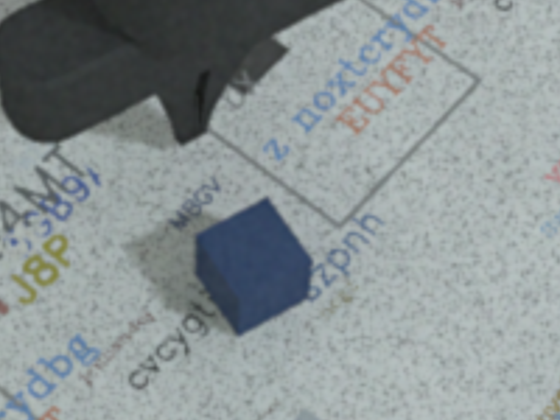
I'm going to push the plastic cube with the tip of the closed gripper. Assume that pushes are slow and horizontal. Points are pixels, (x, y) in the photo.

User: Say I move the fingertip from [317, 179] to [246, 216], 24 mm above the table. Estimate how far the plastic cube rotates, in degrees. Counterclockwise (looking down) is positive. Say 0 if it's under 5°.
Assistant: 29
